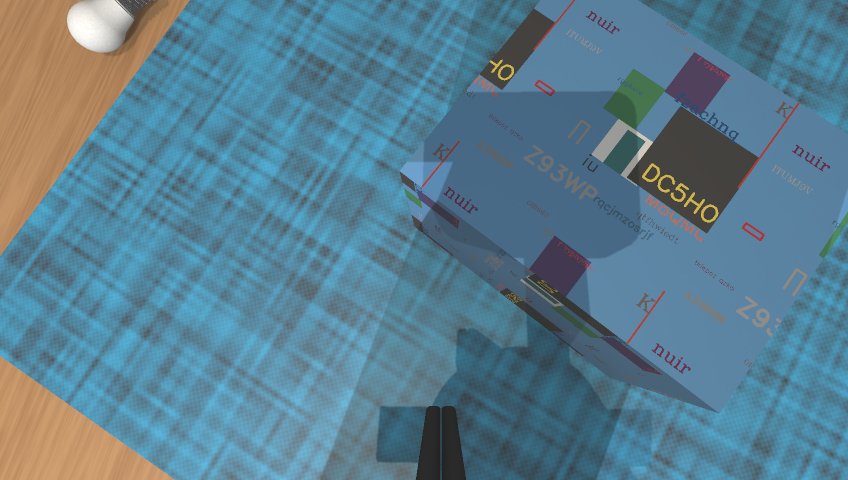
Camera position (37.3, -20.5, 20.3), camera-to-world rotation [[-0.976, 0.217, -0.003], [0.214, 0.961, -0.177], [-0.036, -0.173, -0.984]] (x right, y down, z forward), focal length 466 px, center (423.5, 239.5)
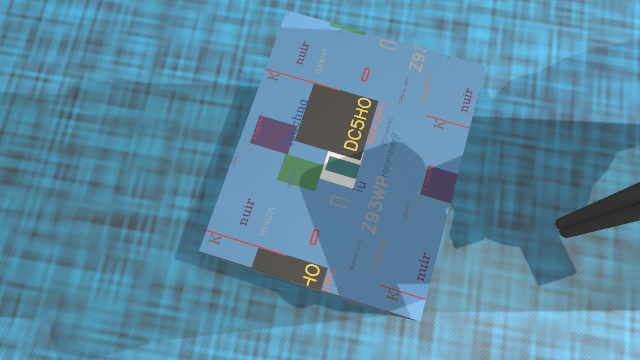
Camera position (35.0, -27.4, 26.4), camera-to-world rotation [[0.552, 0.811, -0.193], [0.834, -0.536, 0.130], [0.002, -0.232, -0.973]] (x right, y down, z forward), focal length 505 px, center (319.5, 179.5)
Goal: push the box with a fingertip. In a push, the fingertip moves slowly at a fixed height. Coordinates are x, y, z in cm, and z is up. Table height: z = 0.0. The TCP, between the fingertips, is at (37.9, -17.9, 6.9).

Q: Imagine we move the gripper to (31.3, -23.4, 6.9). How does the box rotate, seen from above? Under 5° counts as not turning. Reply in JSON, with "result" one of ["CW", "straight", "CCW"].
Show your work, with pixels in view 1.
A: The push goes from (440, 423) to (620, 180).
In view 1, it goes mostly up.
The center of mass is at (594, 201). Projected to the push's height, it's at (627, 175).
The push's line passes through the center of mass.
Pushing up, through the center of mass, slides it with almost no turn.
Answer: {"result": "straight"}
